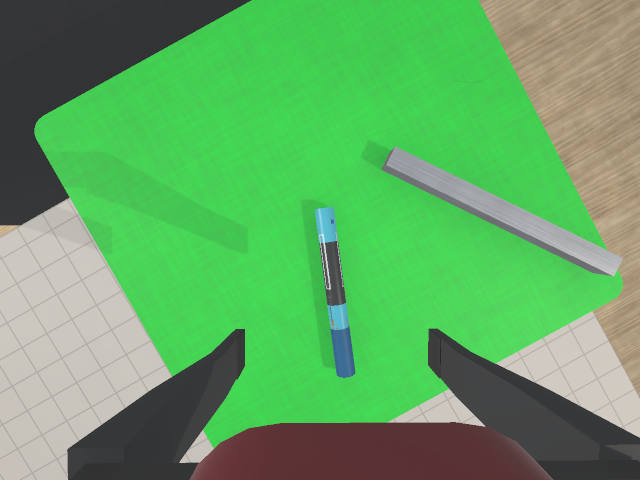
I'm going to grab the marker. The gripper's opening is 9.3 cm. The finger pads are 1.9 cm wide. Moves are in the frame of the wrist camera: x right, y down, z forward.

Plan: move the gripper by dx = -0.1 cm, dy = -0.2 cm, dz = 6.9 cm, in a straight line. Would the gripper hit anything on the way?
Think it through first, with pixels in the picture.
Path of the gripper's tip: (336, 347) to (330, 311)
Height above the table: 10.9 cm to 4.0 cm
Nothing is in the way.
Answer: No.
